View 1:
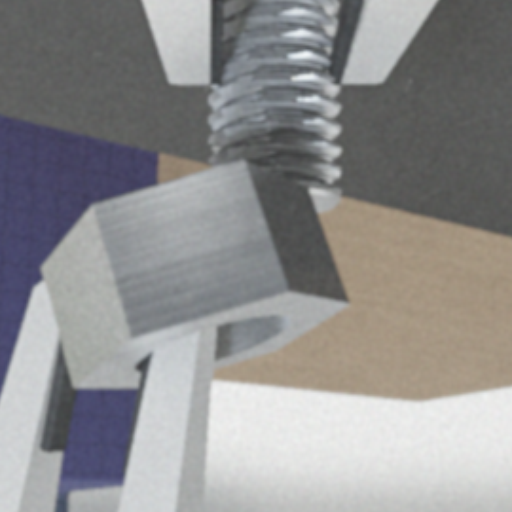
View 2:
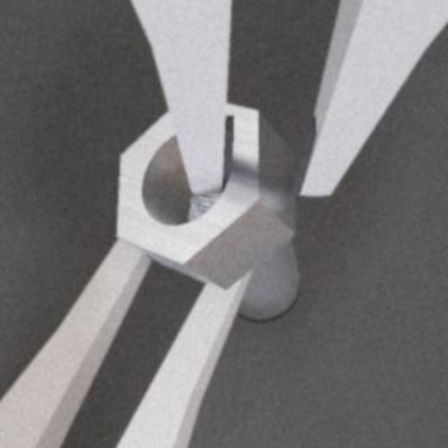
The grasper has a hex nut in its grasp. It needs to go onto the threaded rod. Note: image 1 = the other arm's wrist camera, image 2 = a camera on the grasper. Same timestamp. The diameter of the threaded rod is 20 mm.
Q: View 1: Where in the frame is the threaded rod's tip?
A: (275, 205)

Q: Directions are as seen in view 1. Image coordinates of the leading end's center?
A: (175, 225)

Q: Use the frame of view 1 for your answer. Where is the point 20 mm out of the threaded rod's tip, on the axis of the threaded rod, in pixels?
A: (276, 340)

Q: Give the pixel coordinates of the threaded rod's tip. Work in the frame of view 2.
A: (209, 145)

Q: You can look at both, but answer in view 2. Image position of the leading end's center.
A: (226, 210)

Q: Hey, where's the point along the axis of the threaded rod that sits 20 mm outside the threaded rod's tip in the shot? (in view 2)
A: (190, 94)

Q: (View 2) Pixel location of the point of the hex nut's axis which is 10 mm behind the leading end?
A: (203, 191)

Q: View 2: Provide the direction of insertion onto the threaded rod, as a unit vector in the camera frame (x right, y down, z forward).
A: [0.20, 0.26, 0.95]

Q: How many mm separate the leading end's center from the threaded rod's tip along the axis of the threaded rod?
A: 5.9 mm

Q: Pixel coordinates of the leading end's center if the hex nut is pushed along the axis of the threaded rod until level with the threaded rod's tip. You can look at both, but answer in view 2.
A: (231, 222)

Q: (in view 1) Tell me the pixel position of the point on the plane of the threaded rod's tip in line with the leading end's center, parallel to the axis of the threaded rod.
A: (175, 181)

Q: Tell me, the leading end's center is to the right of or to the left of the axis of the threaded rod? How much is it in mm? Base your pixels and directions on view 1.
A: Left, 14.0 mm

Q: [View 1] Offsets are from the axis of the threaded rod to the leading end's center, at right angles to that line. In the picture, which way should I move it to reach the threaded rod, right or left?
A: right

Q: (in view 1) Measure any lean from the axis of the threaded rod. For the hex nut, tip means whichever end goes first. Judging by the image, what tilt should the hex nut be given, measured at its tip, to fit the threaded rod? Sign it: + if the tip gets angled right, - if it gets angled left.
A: 17°

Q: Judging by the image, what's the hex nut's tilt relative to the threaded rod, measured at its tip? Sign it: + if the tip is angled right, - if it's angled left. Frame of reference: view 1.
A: -17°

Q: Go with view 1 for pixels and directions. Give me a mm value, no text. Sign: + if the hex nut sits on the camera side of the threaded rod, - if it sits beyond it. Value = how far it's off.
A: 15.0

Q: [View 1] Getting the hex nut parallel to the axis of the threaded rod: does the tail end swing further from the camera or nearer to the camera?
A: Further

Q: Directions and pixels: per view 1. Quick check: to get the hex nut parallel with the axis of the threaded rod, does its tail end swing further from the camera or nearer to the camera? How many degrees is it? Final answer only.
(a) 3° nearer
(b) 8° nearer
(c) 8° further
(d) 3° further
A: c

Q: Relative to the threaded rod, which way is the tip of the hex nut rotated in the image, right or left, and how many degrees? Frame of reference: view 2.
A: Right, 17 degrees

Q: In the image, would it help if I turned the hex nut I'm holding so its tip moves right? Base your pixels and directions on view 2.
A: No
